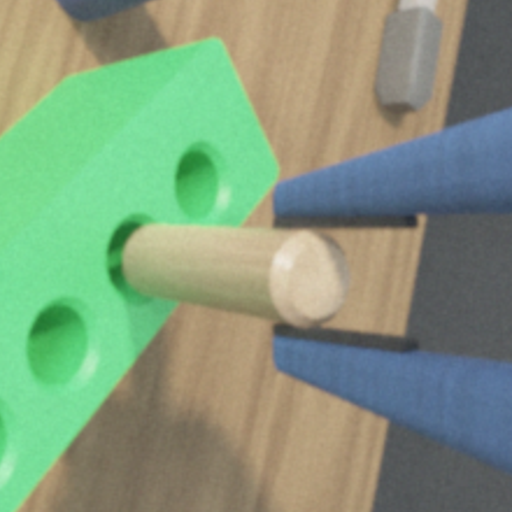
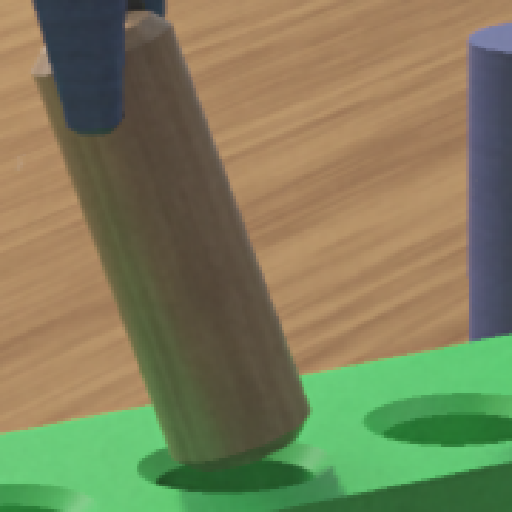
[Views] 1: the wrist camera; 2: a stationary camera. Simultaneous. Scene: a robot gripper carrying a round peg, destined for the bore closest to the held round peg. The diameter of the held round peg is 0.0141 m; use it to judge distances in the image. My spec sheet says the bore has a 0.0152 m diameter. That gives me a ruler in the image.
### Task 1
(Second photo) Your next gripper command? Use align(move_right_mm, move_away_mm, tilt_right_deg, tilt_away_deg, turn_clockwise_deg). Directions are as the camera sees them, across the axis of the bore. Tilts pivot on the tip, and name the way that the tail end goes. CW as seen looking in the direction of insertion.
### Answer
align(-1.3, 0.3, 16, -1, 0)
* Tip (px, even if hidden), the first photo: [149, 260]
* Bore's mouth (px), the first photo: [138, 259]
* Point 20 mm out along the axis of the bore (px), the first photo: [226, 262]
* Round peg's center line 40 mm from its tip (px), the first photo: [306, 278]
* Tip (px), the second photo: [246, 448]
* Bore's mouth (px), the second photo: [233, 464]
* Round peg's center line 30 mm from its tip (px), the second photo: [139, 153]
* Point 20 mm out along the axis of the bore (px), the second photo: [220, 258]
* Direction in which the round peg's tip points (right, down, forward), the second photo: [0.34, 0.94, 0.04]
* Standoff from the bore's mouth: 1.6 mm
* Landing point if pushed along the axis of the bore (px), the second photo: [247, 465]
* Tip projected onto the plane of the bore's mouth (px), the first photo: [143, 259]
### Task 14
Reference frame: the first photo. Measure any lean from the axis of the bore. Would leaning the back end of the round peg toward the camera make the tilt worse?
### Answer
Yes
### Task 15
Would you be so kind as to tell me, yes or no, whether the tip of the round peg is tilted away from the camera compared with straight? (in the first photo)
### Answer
Yes
